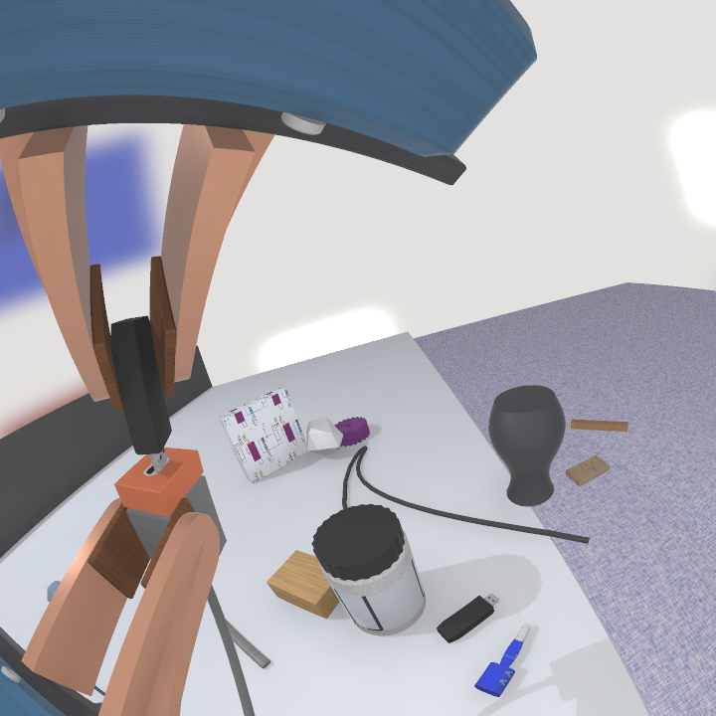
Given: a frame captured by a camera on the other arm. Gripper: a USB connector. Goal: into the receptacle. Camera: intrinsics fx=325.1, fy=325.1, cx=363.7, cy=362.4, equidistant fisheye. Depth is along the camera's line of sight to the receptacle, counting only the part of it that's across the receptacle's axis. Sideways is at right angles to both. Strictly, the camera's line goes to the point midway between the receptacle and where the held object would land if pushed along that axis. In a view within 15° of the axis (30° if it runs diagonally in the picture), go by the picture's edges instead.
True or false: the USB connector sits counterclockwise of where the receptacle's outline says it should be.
True.
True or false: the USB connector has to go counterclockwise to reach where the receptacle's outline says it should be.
False.
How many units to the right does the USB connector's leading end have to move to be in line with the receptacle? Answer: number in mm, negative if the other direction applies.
-2
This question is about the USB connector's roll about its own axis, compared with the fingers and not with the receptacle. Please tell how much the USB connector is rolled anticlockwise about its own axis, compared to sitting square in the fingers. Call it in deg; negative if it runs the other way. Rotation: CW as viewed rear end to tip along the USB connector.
-25
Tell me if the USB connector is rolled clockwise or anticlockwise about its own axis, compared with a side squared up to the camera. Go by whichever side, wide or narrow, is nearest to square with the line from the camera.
Clockwise
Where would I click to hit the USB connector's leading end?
(161, 464)
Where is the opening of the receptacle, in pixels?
(156, 466)
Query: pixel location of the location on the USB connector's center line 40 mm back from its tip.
(130, 320)
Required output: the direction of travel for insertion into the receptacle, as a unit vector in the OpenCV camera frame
[0.03, 0.97, 0.26]
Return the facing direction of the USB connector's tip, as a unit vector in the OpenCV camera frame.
[0.02, 0.97, 0.26]
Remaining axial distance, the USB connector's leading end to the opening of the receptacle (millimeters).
1 mm
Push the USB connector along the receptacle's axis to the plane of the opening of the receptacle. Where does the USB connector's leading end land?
(162, 466)
